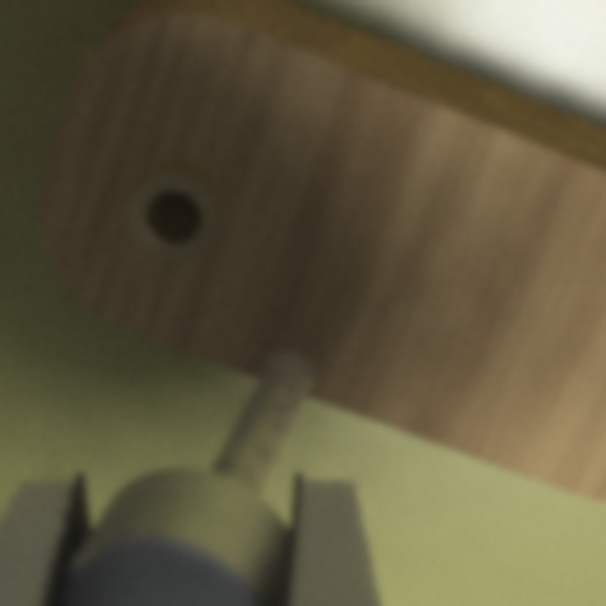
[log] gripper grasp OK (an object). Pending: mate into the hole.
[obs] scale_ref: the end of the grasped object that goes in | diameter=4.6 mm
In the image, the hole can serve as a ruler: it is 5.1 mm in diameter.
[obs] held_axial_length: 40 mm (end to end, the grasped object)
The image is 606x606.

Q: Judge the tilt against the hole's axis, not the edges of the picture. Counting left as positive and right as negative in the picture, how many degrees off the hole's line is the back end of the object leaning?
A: 8°

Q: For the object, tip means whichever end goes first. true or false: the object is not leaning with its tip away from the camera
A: true

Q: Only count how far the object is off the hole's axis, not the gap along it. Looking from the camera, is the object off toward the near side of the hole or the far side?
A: Far side

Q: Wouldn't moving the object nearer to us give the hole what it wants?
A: Yes

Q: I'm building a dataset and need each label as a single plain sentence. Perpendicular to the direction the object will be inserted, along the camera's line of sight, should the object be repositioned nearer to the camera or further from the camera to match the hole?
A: It should be repositioned nearer to the camera.

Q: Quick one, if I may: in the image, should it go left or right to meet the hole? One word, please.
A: left

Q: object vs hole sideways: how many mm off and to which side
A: 13.9 mm, right

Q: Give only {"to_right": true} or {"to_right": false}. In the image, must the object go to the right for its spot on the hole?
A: {"to_right": false}
